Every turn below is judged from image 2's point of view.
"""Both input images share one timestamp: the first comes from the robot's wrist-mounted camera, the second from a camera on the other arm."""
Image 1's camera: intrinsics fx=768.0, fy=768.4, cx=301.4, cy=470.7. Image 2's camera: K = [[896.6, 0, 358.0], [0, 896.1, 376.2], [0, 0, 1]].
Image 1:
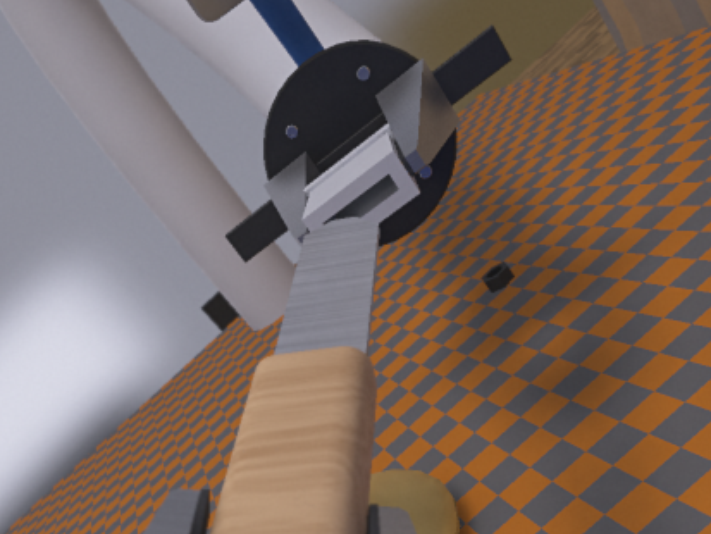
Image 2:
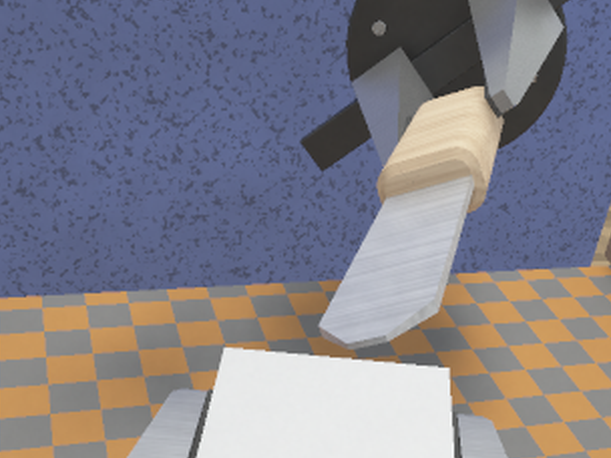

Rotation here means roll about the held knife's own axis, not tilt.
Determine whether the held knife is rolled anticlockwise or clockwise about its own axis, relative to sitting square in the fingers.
Clockwise

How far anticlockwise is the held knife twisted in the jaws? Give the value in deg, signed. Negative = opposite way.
-17
